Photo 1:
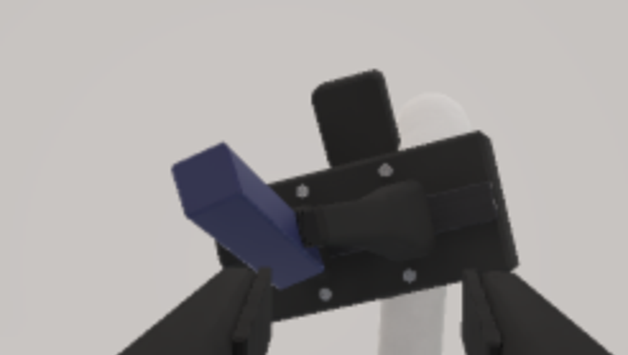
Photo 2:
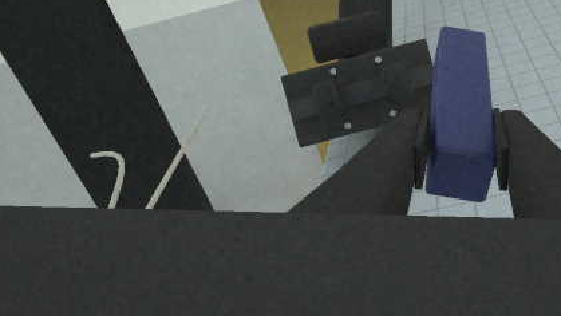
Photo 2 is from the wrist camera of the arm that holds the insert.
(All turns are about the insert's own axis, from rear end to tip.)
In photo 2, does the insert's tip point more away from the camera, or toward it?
Away

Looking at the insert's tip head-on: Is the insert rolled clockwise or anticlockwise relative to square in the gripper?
Anticlockwise
